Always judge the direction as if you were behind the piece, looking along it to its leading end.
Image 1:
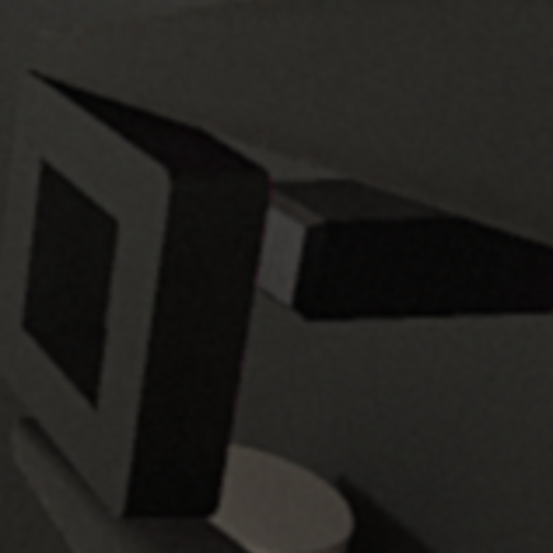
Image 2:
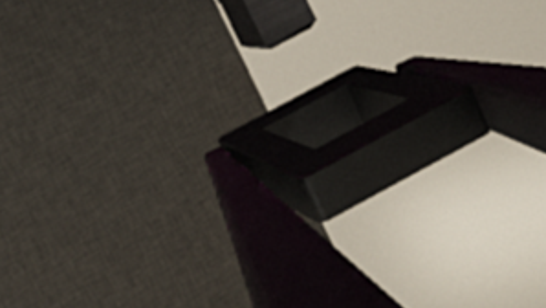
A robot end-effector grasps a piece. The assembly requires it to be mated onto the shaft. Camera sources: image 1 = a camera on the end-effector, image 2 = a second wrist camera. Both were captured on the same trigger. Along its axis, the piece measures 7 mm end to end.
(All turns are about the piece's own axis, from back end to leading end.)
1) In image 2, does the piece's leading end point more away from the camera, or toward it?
toward
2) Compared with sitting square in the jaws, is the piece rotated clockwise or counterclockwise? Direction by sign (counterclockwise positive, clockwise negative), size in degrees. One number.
-8
